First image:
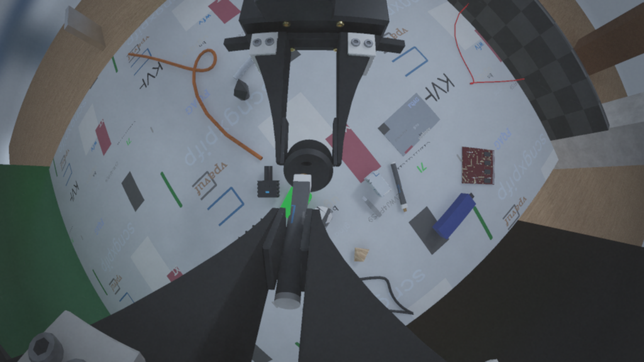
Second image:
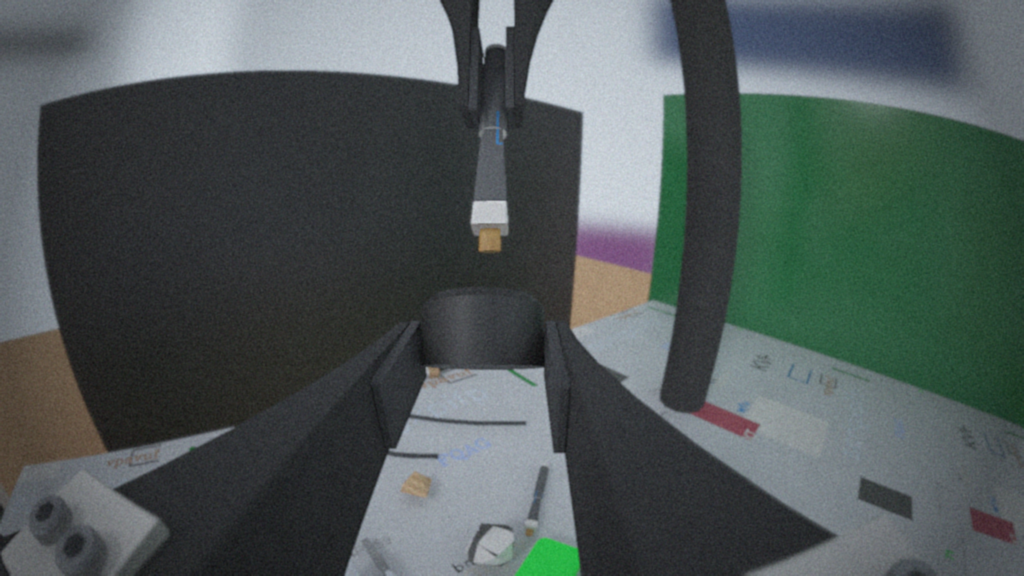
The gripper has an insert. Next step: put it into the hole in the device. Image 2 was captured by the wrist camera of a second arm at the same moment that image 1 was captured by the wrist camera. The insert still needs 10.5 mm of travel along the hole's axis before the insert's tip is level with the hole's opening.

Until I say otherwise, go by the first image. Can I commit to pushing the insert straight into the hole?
Not yet. Shift the insert 0.7 mm right and 1.4 mm towards the camera. Then push it straight in.
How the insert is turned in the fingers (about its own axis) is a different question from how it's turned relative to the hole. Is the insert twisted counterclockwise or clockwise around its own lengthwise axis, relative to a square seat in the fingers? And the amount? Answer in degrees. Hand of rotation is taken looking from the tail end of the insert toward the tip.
Unclear from this view: probably between 14° clockwise and 15° counterclockwise. I'd look again from closer, or from another side.
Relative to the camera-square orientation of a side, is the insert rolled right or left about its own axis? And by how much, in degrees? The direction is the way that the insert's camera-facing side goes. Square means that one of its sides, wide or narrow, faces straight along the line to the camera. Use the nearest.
Can't tell exactly from this view: somewhere between 17° left and 13° right. A closer look or another angle would help.
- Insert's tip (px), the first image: [303, 175]
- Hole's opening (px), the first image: [306, 163]
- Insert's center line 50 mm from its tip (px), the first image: [293, 249]
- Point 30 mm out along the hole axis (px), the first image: [302, 195]
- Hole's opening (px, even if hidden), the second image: [484, 293]
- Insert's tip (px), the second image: [489, 251]
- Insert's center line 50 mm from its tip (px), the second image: [494, 94]
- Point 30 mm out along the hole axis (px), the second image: [487, 176]
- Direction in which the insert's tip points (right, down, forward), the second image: [0.00, 0.97, -0.25]
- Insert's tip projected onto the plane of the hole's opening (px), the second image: [489, 295]
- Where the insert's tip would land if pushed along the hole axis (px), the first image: [304, 165]
